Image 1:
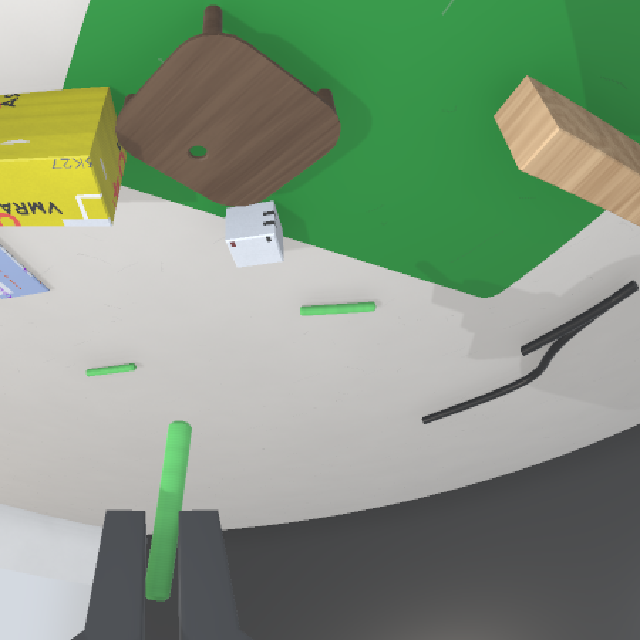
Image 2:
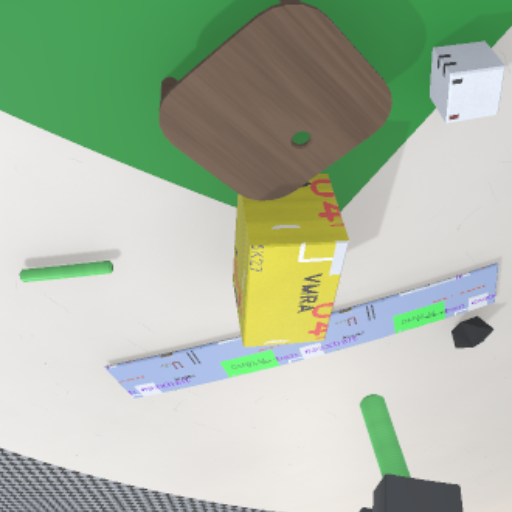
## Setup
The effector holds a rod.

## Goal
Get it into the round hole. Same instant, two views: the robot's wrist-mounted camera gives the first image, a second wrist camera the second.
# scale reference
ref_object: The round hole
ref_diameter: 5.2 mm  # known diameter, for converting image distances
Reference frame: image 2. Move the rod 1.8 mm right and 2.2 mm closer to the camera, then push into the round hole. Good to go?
Not yet. That move goes the wrong way. Swing the rod's rear end 2 degrees closer to the camera, pivoting on its tip. Move the rod 1.8 mm right and 2.2 mm farther from the camera. Then guide it straight in.
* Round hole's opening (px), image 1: [198, 153]
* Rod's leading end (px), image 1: [180, 422]
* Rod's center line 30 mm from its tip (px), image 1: [160, 570]
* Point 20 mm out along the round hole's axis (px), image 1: [194, 205]
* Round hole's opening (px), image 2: [301, 140]
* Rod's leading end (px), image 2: [370, 397]
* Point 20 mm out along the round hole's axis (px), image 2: [315, 189]
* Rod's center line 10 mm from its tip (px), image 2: [386, 446]
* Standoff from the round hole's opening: 79.2 mm
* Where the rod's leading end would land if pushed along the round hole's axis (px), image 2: [293, 135]
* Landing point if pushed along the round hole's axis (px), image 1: [202, 147]
